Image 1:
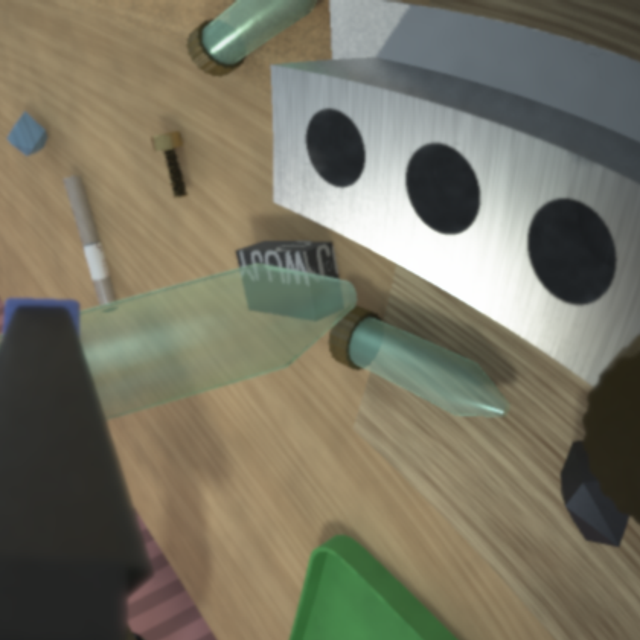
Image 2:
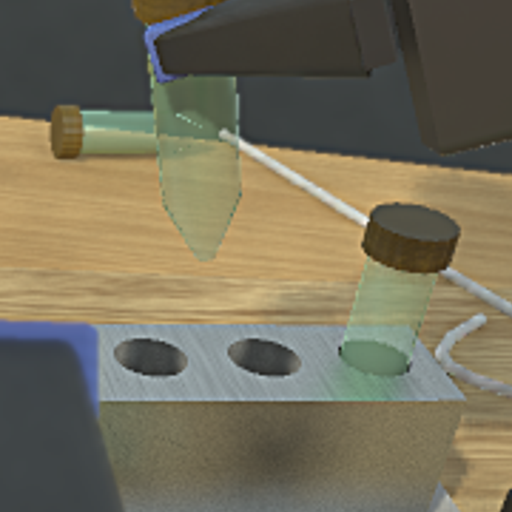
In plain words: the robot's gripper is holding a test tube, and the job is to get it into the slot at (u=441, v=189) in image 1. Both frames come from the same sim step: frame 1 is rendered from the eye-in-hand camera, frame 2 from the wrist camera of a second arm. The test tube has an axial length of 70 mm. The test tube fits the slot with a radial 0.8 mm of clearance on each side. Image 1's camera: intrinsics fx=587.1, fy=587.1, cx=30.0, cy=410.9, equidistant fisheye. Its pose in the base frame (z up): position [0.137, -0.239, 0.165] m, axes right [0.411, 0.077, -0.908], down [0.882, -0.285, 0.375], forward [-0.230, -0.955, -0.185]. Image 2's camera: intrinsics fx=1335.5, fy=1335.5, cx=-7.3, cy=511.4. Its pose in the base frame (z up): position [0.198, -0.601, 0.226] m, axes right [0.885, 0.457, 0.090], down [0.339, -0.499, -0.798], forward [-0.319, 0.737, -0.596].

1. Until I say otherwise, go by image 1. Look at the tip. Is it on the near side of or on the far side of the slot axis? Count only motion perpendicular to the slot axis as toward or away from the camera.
Far side
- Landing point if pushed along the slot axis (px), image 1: (450, 250)

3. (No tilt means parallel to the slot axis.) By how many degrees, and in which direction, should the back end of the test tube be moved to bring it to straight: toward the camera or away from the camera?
15°, toward the camera
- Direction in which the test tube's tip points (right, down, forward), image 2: [0.17, 0.71, 0.68]
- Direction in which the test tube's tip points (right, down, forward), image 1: [0.96, -0.28, -0.08]
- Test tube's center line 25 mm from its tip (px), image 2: (199, 162)
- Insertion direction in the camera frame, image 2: [-0.09, 0.80, 0.60]
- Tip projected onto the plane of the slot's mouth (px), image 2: (180, 381)
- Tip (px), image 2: (205, 256)

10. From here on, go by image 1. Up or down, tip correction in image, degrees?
Up 6°

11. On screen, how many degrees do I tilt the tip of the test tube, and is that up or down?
6°, up
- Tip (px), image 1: (350, 294)
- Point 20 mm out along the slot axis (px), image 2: (163, 287)
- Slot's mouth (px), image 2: (150, 357)
